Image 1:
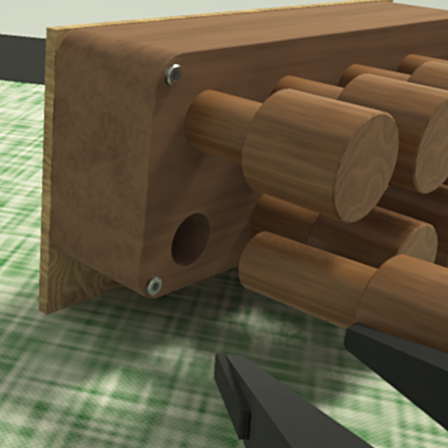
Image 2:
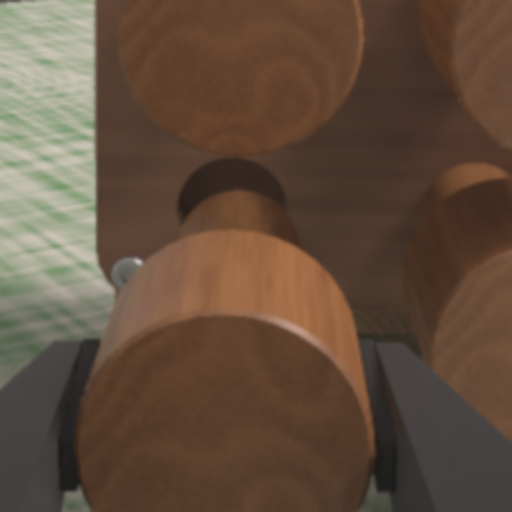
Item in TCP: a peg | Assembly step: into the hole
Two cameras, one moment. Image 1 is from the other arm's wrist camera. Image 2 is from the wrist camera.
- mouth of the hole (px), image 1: (190, 239)
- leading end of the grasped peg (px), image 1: (258, 260)
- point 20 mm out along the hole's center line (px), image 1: (243, 263)
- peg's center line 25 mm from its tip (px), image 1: (335, 289)
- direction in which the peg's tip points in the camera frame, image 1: [-0.63, -0.29, 0.72]
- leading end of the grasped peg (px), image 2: (238, 250)
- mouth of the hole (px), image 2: (232, 210)
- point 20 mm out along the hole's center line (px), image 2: (232, 255)
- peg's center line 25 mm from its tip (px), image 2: (234, 309)
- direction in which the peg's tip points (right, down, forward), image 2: [0.02, -0.21, 0.98]
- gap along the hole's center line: 24 mm
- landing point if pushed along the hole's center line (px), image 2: (238, 195)
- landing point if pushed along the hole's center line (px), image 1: (193, 232)

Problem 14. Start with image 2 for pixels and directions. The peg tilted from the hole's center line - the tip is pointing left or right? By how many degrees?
1 degree right

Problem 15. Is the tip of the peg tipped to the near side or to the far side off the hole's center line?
far side

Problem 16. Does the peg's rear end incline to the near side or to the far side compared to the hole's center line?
near side

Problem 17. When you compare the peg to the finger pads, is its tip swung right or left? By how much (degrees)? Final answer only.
1 degree right

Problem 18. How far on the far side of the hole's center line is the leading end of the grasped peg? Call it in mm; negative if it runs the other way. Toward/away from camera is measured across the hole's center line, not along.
-2

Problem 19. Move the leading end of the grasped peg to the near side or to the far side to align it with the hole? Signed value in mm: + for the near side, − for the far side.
-2

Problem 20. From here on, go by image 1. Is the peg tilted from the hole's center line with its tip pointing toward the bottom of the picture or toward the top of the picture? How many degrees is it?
3 degrees down
